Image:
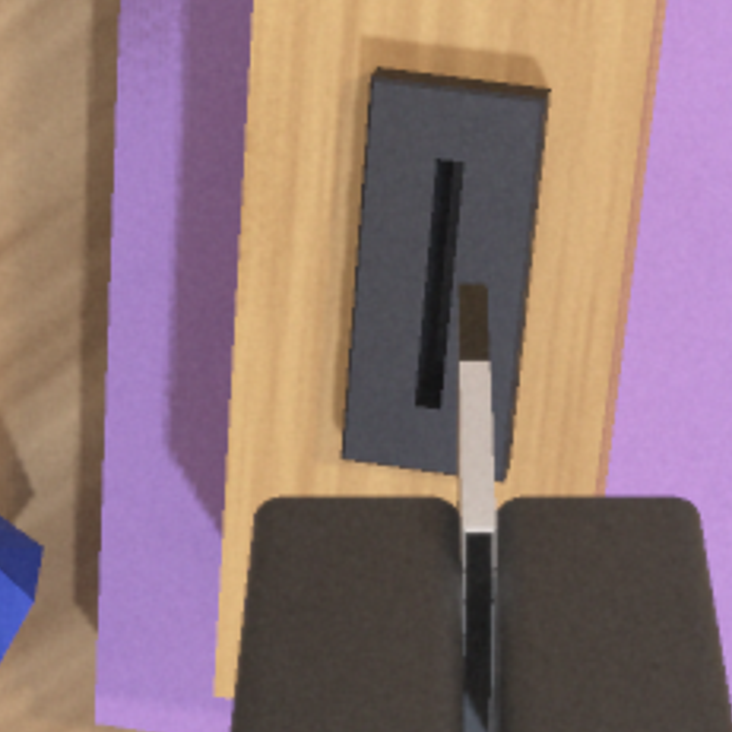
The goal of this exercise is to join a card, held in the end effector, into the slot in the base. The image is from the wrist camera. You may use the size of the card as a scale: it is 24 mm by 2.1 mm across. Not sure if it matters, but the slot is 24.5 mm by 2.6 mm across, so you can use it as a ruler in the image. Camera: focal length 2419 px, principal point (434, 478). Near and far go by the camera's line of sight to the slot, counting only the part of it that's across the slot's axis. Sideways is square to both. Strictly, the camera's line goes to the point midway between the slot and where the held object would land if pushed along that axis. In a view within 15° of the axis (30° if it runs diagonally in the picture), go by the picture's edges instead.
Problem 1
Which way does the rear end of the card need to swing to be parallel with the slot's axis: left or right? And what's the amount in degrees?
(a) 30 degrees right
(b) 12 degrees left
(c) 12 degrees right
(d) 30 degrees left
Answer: b

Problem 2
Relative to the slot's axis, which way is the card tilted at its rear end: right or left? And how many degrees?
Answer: 12 degrees right

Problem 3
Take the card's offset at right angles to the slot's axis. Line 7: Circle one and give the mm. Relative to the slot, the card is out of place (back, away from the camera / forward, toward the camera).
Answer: Forward, toward the camera, 7 mm

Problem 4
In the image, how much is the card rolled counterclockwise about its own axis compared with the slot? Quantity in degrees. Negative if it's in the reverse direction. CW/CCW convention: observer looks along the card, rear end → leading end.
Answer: 4

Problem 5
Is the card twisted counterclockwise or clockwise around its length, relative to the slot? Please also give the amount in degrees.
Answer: 4 degrees counterclockwise

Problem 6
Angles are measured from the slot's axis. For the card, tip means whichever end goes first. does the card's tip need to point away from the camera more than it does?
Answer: yes

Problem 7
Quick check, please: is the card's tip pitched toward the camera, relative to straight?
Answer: Yes
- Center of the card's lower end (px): (471, 421)
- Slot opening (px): (438, 286)
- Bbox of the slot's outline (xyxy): [414, 158, 464, 409]
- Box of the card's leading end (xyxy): [456, 283, 486, 550]
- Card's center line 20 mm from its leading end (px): (475, 573)
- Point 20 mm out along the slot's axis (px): (402, 358)
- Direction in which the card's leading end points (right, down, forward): [0.00, -0.55, 0.84]
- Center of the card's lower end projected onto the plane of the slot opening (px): (538, 255)
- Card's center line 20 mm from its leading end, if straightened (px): (429, 525)
